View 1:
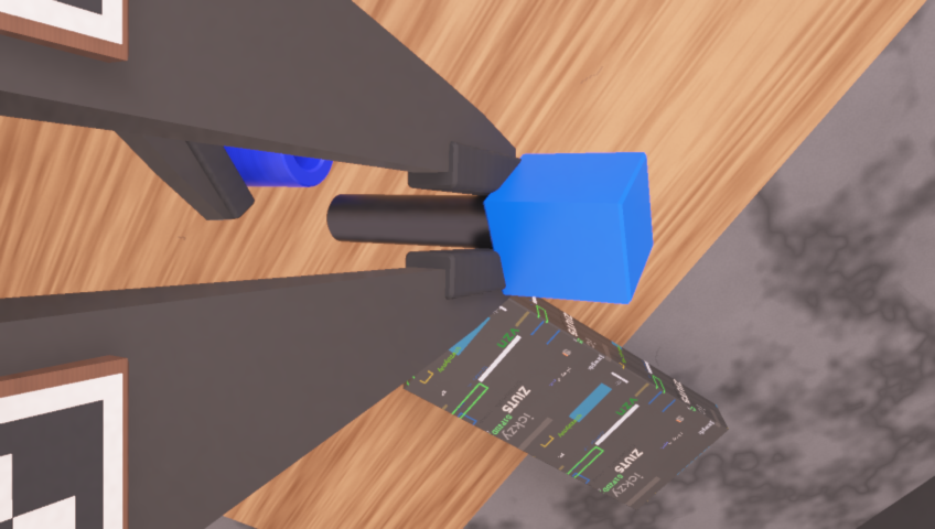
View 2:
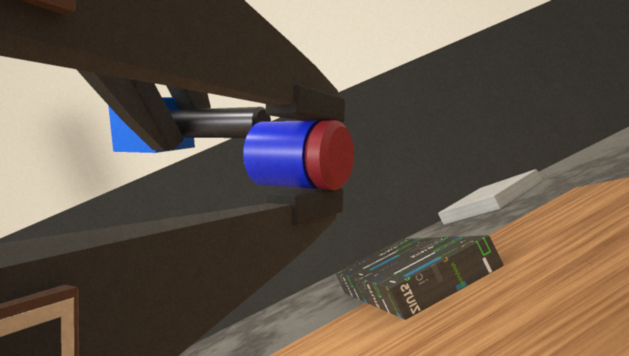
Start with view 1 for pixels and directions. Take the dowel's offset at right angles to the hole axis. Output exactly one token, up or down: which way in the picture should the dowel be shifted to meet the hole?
up
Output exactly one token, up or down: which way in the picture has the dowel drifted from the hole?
down
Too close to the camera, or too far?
Too close.
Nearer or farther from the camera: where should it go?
farther
